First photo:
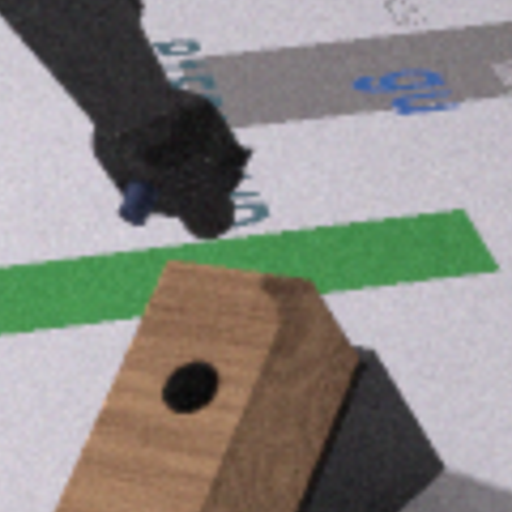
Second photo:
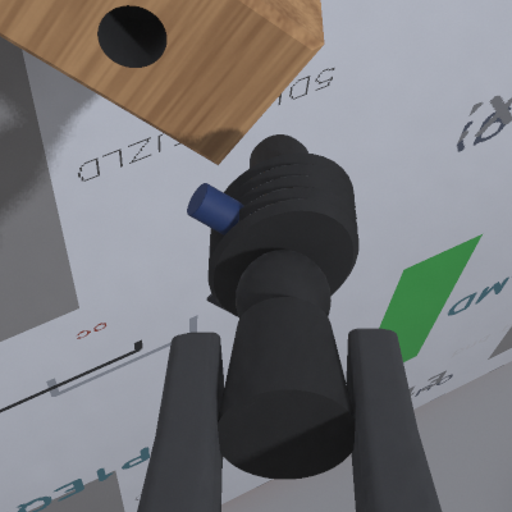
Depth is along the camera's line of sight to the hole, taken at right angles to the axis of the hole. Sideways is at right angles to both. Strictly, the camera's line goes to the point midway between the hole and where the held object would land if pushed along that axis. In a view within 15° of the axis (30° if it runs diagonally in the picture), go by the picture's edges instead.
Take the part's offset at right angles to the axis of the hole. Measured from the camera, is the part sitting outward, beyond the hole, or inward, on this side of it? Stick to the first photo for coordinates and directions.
Outward
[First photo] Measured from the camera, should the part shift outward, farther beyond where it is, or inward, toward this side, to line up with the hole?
Inward
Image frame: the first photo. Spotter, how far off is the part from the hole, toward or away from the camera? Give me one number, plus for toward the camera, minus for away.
-18.0 mm
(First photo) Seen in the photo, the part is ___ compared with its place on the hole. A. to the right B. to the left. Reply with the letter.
A
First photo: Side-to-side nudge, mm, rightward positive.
-18.5 mm
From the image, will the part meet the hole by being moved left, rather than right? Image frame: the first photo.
Yes
